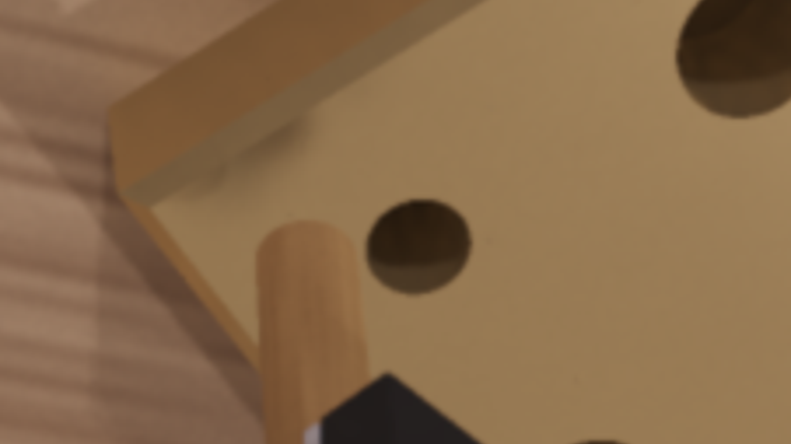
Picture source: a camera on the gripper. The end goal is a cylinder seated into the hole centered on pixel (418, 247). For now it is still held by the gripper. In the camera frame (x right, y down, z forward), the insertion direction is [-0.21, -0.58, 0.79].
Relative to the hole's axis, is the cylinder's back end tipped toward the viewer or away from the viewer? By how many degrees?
Away, 9°
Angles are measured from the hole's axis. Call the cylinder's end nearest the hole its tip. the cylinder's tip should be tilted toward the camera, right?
no
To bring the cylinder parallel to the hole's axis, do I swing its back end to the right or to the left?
Right
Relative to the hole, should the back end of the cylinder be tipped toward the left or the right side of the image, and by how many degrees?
Toward the right side, 7 degrees
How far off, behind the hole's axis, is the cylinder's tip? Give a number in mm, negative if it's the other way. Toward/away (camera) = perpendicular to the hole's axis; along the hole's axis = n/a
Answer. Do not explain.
-8.1
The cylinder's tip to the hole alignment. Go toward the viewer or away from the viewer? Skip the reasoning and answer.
Away
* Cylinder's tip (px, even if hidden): (305, 253)
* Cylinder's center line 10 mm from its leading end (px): (314, 354)
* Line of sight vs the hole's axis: 30°
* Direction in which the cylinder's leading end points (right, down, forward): [-0.12, -0.72, 0.69]
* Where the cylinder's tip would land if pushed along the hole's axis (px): (286, 182)
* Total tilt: 11°
